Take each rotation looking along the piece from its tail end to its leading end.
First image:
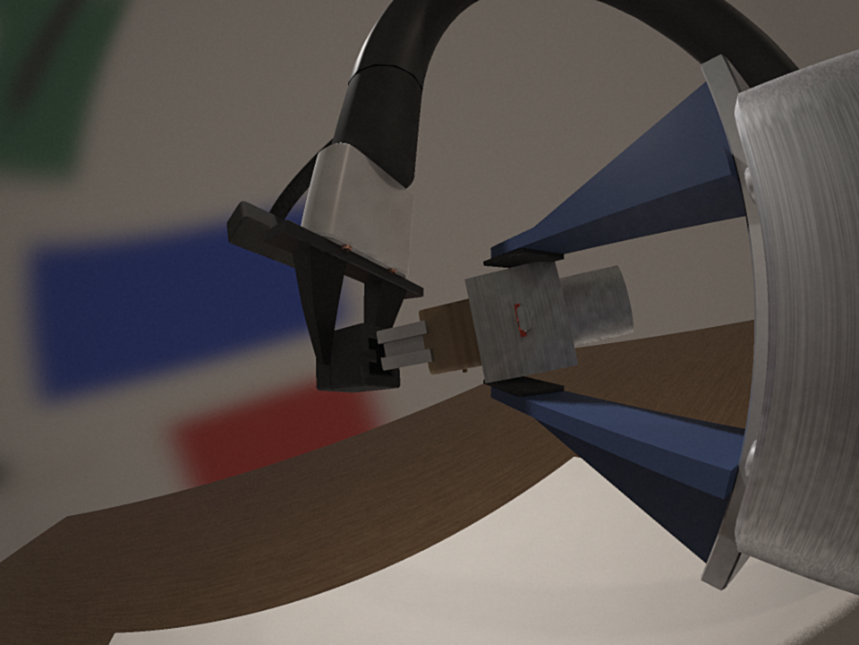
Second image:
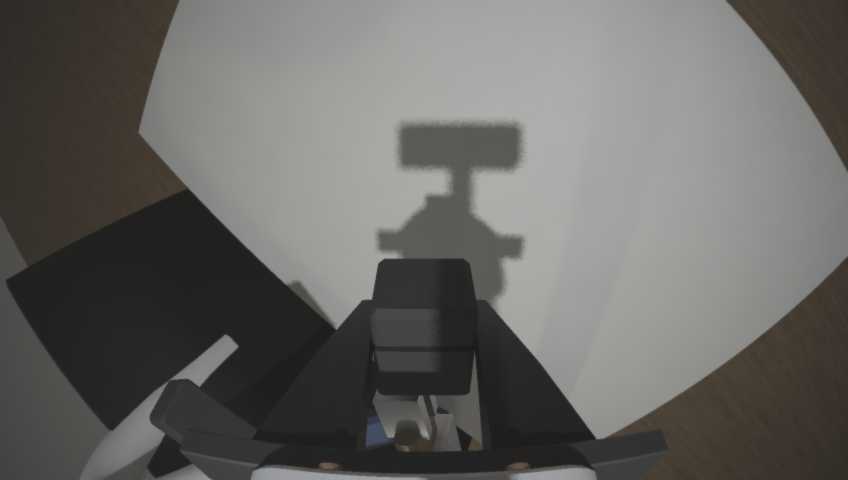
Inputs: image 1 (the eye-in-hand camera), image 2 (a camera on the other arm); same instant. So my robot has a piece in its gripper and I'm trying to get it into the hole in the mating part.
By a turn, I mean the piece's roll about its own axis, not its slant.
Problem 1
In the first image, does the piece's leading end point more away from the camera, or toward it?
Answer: away

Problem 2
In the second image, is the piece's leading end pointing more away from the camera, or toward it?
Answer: toward
